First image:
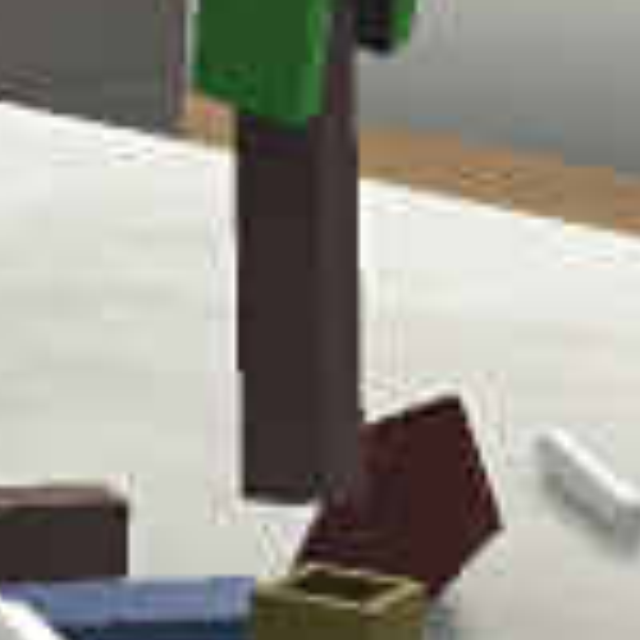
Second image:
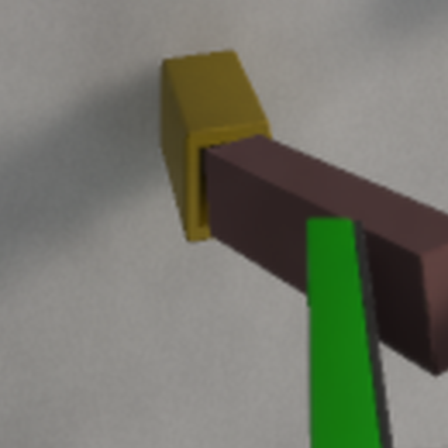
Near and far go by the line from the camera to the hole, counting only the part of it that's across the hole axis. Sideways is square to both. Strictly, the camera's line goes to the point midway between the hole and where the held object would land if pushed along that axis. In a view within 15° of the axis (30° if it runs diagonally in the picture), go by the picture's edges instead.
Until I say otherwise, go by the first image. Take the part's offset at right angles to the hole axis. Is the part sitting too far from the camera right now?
Yes

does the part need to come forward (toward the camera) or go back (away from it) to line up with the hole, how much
forward, 1 mm

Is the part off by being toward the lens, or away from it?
Away from the lens, 1 mm.

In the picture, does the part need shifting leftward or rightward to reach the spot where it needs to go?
It needs shifting rightward.

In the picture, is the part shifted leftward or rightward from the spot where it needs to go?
It's shifted leftward.

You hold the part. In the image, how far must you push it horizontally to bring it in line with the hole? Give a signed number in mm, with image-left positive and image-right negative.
-4 mm

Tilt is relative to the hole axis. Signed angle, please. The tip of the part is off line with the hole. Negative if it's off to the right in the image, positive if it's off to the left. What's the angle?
-4.6°

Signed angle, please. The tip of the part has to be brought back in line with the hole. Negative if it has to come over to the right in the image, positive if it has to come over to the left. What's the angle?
4.6°

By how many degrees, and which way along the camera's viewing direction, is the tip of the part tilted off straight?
19.5° toward the camera
